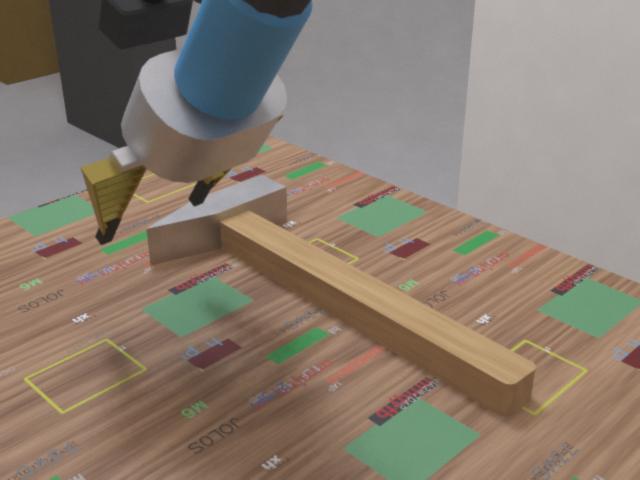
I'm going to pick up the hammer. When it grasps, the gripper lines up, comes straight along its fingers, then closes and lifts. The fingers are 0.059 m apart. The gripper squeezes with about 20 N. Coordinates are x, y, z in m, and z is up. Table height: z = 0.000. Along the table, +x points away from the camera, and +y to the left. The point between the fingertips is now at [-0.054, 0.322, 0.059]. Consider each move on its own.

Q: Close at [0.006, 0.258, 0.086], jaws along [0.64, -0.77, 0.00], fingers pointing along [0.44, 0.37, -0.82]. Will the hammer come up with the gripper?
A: No

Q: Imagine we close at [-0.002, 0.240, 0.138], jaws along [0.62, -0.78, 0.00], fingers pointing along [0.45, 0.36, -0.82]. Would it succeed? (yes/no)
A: no

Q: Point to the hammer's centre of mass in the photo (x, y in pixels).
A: [241, 225]

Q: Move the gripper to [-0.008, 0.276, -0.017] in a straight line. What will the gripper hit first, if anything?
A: The hammer
